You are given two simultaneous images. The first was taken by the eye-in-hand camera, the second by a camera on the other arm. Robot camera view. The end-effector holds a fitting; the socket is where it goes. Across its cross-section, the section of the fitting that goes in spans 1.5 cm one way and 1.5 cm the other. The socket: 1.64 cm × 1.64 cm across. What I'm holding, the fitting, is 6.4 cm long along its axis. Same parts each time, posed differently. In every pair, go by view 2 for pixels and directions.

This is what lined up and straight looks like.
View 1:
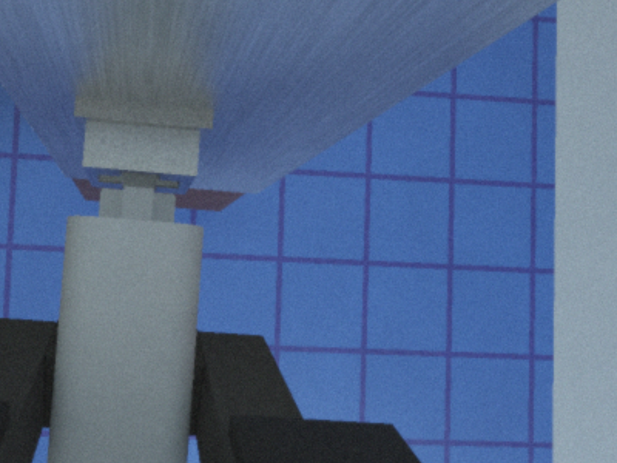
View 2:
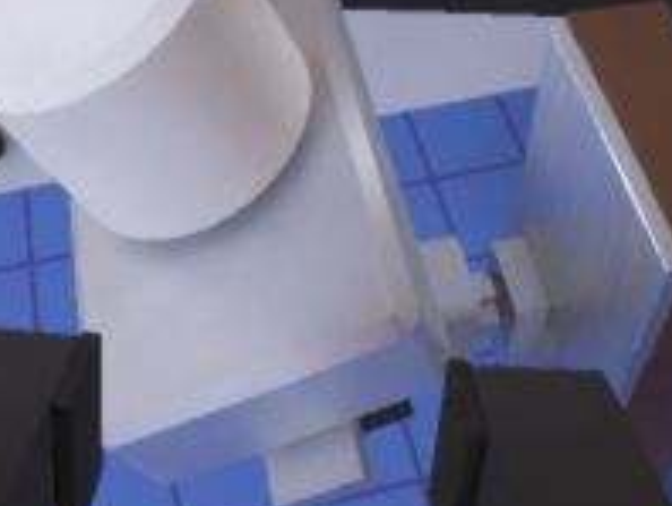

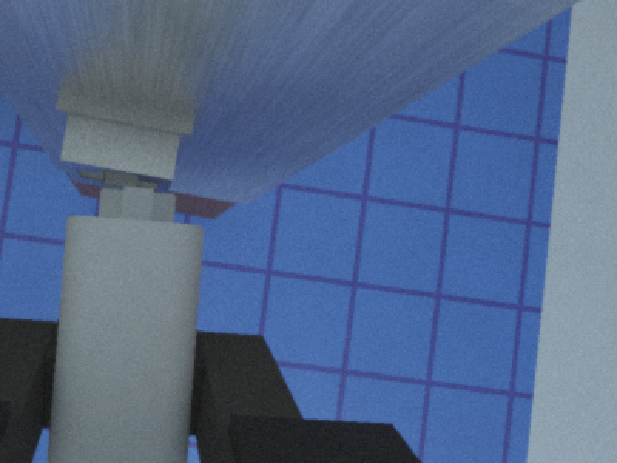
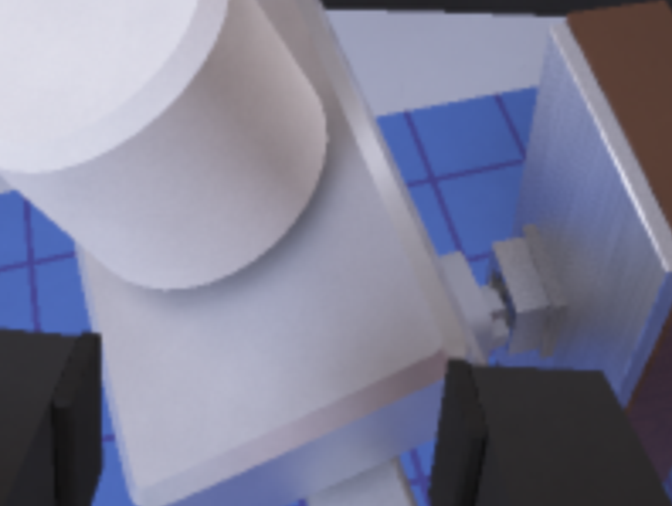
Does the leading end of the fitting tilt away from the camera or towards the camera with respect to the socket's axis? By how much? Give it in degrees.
away, 2.7°

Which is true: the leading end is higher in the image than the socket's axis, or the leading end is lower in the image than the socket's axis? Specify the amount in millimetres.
lower, 3 mm

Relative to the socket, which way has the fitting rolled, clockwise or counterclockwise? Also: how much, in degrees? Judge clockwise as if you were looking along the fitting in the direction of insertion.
0.0°

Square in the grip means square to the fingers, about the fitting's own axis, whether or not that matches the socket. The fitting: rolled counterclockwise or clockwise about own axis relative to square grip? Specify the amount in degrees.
0.0°
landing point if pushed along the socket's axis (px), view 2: (505, 312)
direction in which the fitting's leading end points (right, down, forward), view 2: [0.95, -0.25, 0.18]

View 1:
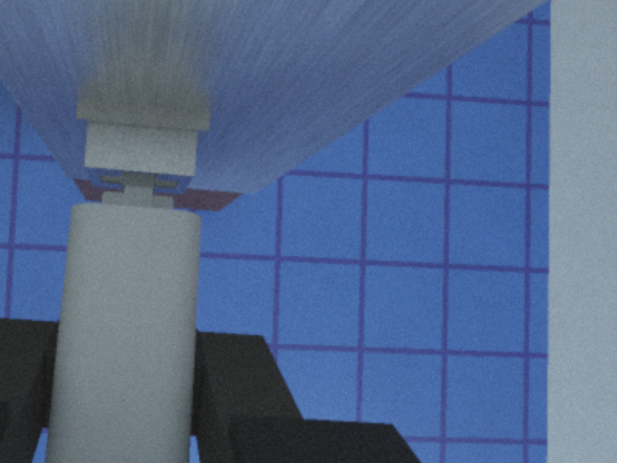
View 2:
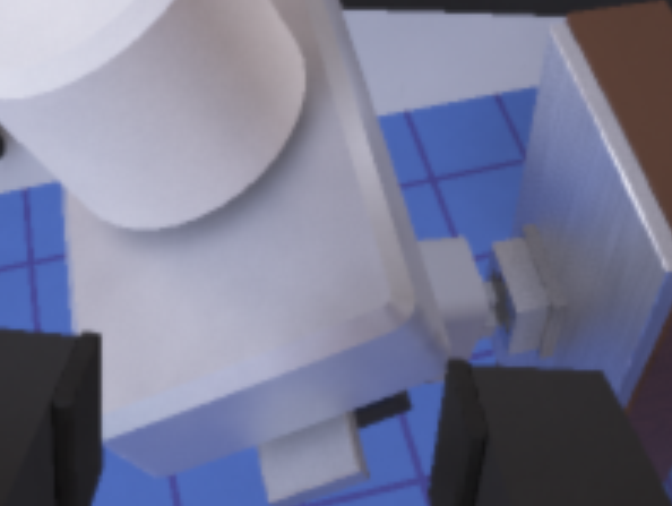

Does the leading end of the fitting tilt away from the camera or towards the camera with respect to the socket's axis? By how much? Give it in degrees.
away, 7.8°

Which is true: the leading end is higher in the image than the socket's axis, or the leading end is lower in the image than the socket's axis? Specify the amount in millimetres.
lower, 1 mm

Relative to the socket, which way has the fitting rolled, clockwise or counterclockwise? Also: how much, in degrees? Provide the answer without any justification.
0.0°

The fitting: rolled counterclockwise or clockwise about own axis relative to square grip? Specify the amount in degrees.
0.0°
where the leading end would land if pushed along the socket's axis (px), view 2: (498, 304)
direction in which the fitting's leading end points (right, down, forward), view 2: [0.97, -0.08, 0.25]
